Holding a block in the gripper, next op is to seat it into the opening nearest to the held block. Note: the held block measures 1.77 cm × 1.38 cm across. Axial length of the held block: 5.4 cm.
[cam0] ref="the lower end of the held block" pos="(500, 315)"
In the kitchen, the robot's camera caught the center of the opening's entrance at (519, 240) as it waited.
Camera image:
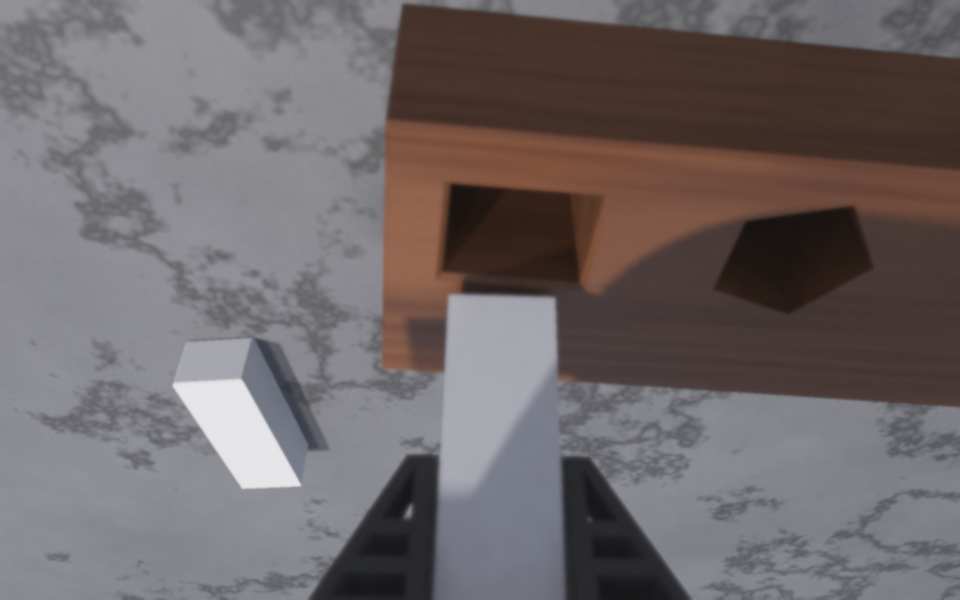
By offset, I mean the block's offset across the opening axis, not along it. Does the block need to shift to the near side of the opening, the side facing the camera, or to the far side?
near
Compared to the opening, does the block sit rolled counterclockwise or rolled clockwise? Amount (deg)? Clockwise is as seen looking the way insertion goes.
5° counterclockwise
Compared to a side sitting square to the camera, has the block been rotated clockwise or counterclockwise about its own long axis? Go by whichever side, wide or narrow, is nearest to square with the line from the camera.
clockwise
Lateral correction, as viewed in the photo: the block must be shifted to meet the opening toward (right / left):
Right
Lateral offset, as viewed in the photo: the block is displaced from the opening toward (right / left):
Left
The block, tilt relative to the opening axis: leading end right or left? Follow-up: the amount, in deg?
1° right
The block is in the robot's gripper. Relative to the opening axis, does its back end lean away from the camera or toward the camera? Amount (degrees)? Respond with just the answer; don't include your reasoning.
9° away
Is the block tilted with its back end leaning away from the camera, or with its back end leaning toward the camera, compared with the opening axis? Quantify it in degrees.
9° away
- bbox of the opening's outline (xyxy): [441, 186, 605, 286]
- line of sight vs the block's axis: 58°
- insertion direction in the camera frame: [0.01, -0.75, 0.66]
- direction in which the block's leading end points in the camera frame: [0.02, -0.84, 0.54]
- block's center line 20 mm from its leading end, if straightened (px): (501, 412)
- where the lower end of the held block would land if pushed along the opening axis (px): (500, 302)
